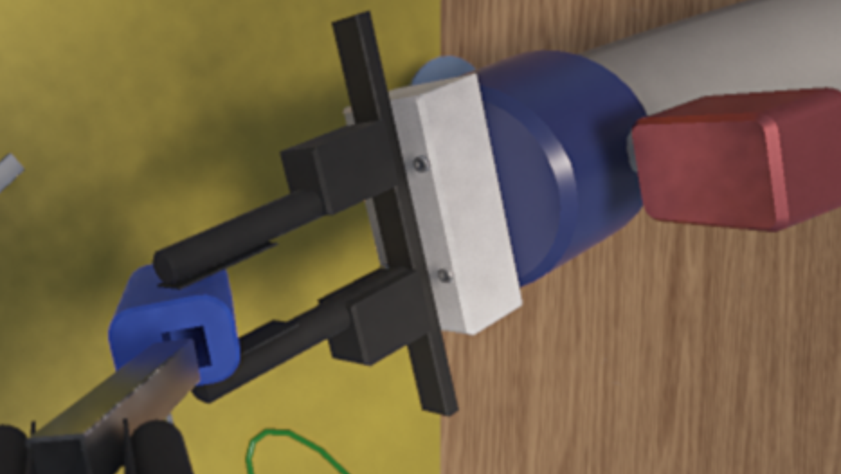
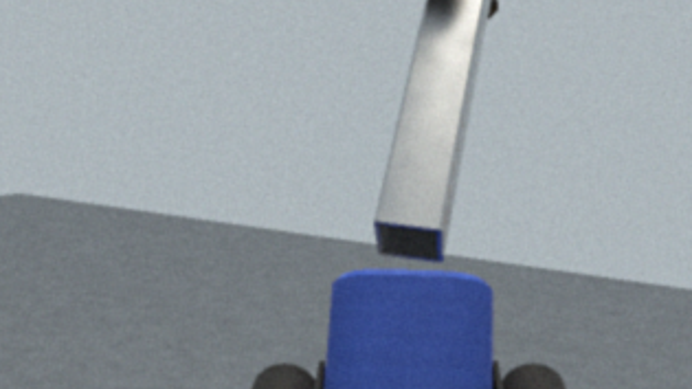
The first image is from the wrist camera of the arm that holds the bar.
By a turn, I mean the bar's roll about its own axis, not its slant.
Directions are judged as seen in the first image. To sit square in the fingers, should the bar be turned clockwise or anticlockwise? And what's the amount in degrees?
Clockwise, 11 deg
